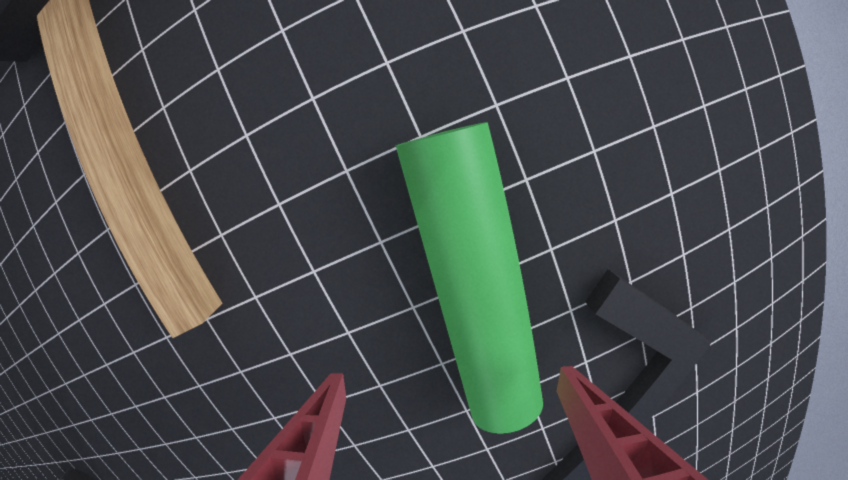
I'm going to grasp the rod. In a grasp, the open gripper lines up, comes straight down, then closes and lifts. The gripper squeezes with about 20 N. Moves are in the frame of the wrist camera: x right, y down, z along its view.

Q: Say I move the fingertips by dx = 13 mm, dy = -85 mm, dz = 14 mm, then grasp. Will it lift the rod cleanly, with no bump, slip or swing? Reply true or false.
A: true

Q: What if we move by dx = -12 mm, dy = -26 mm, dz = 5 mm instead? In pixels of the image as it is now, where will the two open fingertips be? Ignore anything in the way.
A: [311, 309] and [525, 306]

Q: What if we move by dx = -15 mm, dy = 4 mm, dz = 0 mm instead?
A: [303, 393] and [517, 391]

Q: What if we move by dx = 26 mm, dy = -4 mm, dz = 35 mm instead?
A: [422, 349] and [588, 340]

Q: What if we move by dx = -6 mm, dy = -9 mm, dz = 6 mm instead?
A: [329, 355] and [537, 351]

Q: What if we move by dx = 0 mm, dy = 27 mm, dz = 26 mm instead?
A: [359, 423] and [534, 417]
